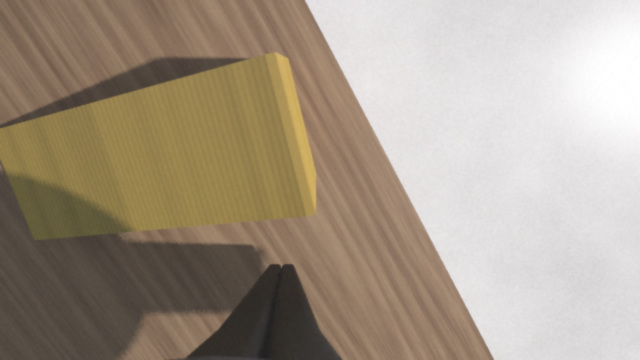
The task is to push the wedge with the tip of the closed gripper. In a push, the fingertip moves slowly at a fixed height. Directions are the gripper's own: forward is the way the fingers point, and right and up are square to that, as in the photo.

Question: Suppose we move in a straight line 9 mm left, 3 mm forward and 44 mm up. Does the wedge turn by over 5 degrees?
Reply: Yes.

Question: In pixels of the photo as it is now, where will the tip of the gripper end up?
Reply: [242, 119]
